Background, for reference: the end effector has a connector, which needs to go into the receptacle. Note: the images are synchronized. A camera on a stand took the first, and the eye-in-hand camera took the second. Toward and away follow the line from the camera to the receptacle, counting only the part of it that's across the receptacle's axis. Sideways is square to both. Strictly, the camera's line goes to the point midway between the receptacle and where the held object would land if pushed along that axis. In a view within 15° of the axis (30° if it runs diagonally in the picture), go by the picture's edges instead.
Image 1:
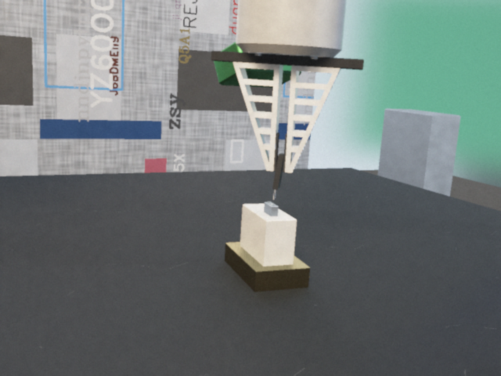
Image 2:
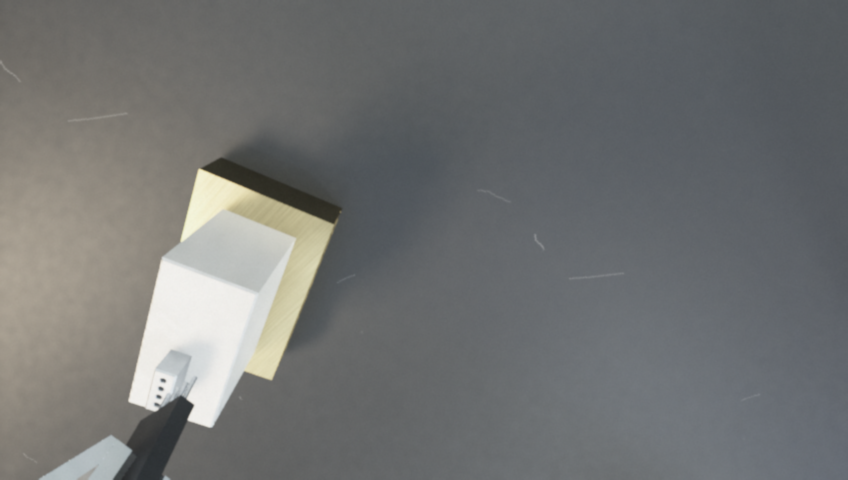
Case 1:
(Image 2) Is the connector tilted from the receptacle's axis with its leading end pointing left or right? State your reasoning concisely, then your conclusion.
Leading end at x=181, y=386
20 mm back along its center line: x=135, y=473
If it were straight, that would be at x=121, y=469
The difference has a component of 13.1 px right
At about 6.14 px/mm, that's 13.1 / 6.14 = 2.1 mm
Its back end leans asin(2.1 / 20) = 6° that way, so its leading end points left
So: left

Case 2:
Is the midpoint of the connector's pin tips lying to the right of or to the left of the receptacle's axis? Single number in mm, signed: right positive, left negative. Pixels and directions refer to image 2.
2.8

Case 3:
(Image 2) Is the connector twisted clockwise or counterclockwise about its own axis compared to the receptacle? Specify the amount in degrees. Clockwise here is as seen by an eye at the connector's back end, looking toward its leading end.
clockwise, 31°

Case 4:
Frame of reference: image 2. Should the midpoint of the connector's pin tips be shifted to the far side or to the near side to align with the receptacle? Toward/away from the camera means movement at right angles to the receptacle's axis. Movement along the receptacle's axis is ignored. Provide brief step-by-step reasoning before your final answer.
Image 2: leading end at x=181, y=386, receptacle at x=159, y=393
Image 1: leading end at x=274, y=198, receptacle at x=271, y=203
Let g be the gap along the axis, d the offset away from image 2's camera, and s the offset to the right in image 2
s ≈ 2.8 mm
In image 2 it looks -3.1 mm out along the axis: 0.78 g + 0.63 d - 0.01 s = -3.1
In image 1 it looks 3.6 mm out along the axis: 0.97 g - 0.22 d + 0.04 s = 3.6
Solving: g = 1.9 mm, d = -7.3 mm
So: far side
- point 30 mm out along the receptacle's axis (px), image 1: x=274, y=157
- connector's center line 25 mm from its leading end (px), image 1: x=280, y=161
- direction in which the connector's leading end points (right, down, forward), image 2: [-0.09, -0.46, 0.88]
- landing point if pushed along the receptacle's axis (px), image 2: x=186, y=379
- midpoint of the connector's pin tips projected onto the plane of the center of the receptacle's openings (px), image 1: x=274, y=201
